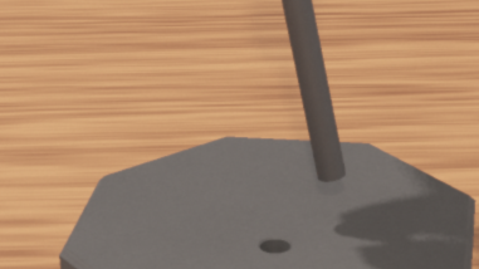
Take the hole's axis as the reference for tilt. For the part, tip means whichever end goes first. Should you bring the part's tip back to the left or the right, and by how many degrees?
The left, 11°
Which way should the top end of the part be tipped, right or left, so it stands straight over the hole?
It should be tipped right.
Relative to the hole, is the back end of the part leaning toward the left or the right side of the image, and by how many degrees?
Toward the left side, 11 degrees
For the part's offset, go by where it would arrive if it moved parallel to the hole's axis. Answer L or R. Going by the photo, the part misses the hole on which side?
R
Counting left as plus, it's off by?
-8 mm
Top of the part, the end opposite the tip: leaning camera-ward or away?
Away
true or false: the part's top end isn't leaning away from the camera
false
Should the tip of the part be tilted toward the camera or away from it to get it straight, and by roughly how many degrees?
Away from the camera, 2°
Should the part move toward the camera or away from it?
toward
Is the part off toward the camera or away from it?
away
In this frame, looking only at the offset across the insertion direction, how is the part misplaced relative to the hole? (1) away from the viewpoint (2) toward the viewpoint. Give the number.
1
